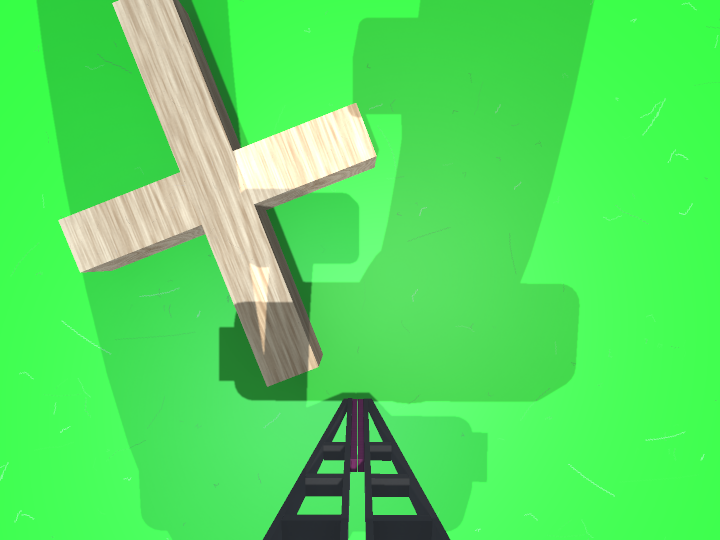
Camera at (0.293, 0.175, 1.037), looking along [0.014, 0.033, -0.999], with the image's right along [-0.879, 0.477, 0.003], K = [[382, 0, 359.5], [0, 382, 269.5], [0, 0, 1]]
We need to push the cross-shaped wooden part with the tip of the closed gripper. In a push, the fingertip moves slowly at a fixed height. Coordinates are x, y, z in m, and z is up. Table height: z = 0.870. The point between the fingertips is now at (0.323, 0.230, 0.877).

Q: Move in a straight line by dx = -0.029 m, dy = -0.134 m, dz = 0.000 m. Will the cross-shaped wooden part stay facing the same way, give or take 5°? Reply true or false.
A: false
